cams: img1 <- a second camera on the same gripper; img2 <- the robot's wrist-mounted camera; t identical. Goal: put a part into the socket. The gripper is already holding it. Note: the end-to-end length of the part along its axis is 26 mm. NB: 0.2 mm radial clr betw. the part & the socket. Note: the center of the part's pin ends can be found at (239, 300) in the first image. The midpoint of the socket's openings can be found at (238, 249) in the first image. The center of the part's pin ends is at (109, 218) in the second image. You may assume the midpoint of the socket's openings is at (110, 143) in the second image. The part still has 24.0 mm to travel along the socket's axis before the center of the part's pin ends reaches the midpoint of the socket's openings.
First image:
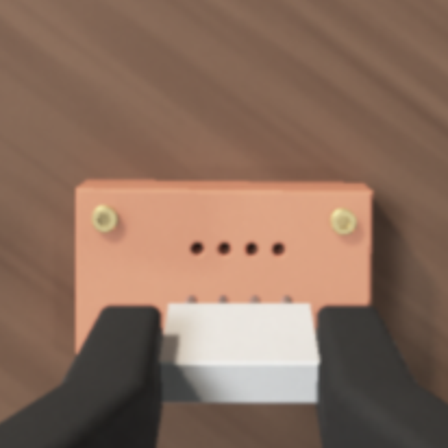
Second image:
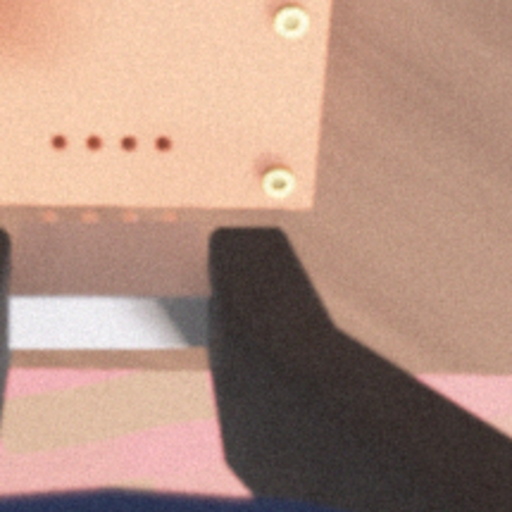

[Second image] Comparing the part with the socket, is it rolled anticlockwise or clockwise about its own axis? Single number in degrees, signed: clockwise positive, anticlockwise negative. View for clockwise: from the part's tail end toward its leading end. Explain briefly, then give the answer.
Across its leading end, its midline runs from (42, 218) to (176, 218)
Matched to the socket, that would run from (42, 217) to (176, 219)
So it's rolled about 1° anticlockwise
Final answer: -1

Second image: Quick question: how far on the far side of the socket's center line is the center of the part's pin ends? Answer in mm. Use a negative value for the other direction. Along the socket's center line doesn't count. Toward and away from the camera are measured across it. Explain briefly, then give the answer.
Leading end at (109, 218), socket at (110, 143)
Gap along the axis ≈ 24.0 mm
Pushed straight in, it lands at (110, 123)
Its miss has a component of 20.2 px nearer to the camera
Scale that way ≈ 5.96 px/mm
Offset = 20.2 / 5.96 = 3.4 mm
Final answer: -3.4

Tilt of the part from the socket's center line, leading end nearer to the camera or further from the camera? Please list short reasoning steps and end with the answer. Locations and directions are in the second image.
If it were straight, the part would be seen about 34° from end-on
It's seen about 24° from end-on
Its tail end leans 34 - 24 = 10° nearer to the camera, so its leading end points further from the camera
Final answer: further
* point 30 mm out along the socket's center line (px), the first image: (239, 289)
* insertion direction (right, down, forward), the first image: [-0.01, -0.05, 1.00]
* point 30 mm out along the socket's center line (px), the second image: (109, 270)
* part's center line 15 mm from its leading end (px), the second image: (109, 274)
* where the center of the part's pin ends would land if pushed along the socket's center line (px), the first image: (238, 267)
